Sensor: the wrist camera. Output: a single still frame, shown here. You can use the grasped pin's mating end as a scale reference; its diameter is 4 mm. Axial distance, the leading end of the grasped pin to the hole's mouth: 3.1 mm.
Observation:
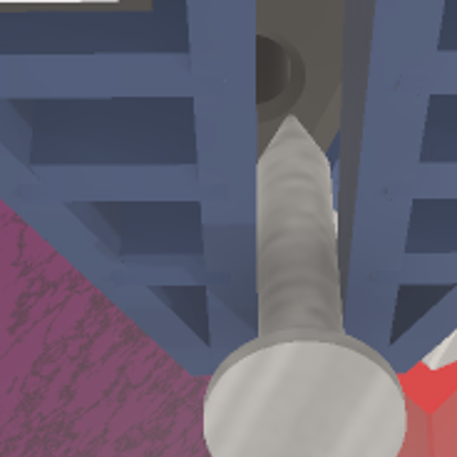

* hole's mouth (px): (251, 76)
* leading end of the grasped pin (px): (290, 119)
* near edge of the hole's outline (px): (251, 40)
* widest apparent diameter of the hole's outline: 79 px
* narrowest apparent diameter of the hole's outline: 70 px
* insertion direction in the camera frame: [0.01, -0.50, 0.87]
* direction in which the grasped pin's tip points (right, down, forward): [0.00, -0.48, 0.88]
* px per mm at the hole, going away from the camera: 15.0
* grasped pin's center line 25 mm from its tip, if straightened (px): (299, 388)
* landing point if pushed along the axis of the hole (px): (290, 94)
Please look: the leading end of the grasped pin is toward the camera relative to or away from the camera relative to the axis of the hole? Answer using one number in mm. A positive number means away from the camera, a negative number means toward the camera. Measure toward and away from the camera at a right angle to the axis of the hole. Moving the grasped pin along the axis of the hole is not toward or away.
1.2
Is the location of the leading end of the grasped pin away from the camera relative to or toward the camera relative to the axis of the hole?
away
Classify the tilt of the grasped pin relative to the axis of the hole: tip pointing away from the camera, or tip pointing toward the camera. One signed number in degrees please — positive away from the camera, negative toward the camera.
1
